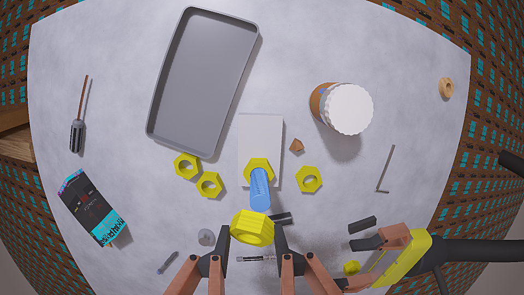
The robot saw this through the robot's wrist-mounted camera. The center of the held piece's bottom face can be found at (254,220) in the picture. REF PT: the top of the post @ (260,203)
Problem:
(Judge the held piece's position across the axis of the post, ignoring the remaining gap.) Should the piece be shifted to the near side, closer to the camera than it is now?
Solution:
Yes
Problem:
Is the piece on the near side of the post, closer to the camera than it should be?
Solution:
No
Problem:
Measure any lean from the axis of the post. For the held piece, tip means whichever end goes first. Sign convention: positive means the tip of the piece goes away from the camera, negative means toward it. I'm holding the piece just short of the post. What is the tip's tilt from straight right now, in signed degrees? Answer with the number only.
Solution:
-27
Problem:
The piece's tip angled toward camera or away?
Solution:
toward
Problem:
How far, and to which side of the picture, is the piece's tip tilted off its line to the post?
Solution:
17° to the right
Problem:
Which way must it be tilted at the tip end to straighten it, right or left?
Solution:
left
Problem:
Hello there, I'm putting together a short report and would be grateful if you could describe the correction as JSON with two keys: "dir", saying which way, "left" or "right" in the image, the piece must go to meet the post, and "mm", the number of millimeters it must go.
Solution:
{"dir": "right", "mm": 5}
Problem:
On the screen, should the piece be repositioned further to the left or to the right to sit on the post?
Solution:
It should be repositioned further to the right.
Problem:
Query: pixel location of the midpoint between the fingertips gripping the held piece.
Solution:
(251,232)
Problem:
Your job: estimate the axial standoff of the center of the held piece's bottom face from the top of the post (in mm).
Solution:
20 mm
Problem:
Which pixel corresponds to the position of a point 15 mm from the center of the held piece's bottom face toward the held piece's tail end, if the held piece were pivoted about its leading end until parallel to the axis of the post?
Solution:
(255,231)
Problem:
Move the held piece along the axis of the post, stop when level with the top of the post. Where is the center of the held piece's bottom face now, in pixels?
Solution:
(254,207)
